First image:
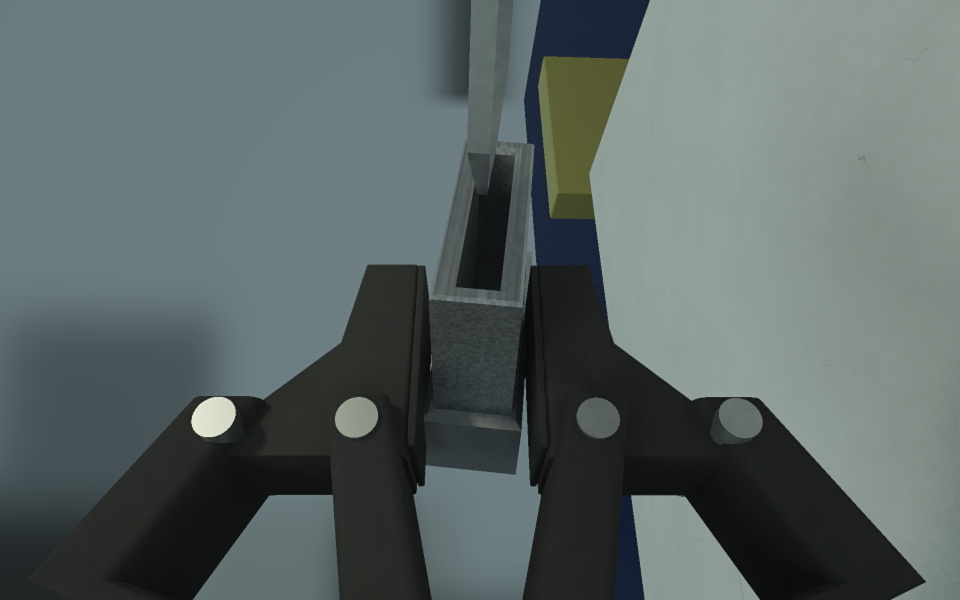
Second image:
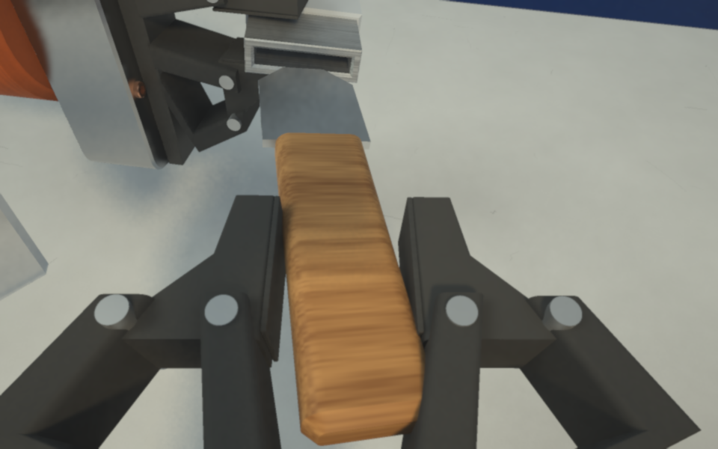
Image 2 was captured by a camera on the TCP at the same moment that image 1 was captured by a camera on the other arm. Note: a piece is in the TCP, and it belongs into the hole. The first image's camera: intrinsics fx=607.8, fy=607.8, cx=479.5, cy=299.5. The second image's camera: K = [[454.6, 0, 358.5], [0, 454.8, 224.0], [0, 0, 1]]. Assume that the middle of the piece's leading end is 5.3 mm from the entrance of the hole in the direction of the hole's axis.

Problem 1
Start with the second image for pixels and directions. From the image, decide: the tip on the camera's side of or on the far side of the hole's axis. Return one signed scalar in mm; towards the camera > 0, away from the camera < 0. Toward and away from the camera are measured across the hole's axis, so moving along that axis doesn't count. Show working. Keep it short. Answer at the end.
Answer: The second image: tip at [303, 70], hole at [303, 62]
The first image: tip at [487, 170], hole at [489, 208]
Let g be the gap along the axis, d the offset away from the second image's camera, and s the offset to the right in the second image
s ≈ 0.0 mm
In the second image it looks 2.0 mm out along the axis: 0.46 g + 0.89 d = 2.0
In the first image it looks 4.2 mm out along the axis: 0.8 g + 0.6 s = 4.2
Solving: g = 5.2 mm, d = -0.5 mm
Final answer: 0.5
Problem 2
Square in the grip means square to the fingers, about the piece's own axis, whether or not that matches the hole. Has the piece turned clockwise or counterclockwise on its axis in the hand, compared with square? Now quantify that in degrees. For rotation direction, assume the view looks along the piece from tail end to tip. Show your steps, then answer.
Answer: Across its tip, its midline runs from [282, 69] to [323, 71]
Square in the fingers, that would run from [282, 71] to [323, 68]
So it's rolled about 8° clockwise
Final answer: 8 deg clockwise
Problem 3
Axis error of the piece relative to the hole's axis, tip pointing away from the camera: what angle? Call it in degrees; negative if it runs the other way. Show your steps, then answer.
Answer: Tip at [303, 70]
50 mm back along its center line: [328, 200]
If it were straight, that would be at [302, 199]
The difference has a component of 1.9 px away from the camera
At about 3.71 px/mm, that's 1.9 / 3.71 = 0.5 mm
Its tail end leans asin(0.5 / 50) = 1° that way, so its tip points towards the camera
Final answer: -1
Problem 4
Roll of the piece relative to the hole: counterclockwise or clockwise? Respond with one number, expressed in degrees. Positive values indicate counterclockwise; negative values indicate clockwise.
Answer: -1
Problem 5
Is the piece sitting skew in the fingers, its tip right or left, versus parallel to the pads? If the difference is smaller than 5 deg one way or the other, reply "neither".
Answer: Left
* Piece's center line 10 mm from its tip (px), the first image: [491, 84]
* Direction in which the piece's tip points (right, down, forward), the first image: [-0.04, 0.77, 0.64]
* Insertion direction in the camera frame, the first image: [-0.03, 0.70, 0.71]
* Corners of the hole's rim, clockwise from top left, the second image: [253, 48], [352, 58], [349, 75], [254, 65]
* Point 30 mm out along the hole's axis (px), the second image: [302, 125]
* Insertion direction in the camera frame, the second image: [-0.08, -0.73, 0.68]
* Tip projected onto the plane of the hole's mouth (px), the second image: [303, 60]
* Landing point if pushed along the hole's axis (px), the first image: [485, 207]
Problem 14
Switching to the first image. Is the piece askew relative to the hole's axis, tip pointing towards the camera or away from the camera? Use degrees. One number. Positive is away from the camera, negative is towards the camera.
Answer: -6
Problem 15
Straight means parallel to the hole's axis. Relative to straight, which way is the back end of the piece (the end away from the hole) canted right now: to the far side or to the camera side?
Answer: Far side
